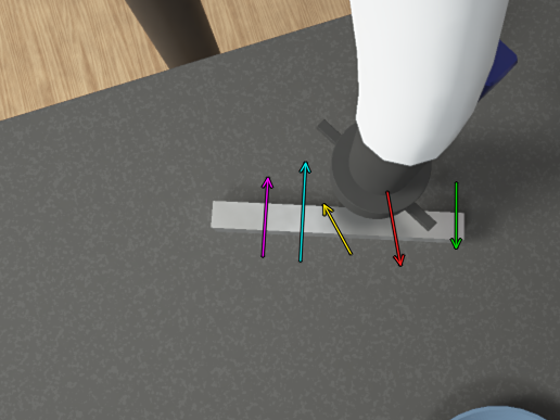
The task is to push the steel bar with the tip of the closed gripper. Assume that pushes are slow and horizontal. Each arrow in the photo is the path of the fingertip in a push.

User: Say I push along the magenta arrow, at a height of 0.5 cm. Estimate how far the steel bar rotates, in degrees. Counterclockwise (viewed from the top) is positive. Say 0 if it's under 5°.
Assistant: -26
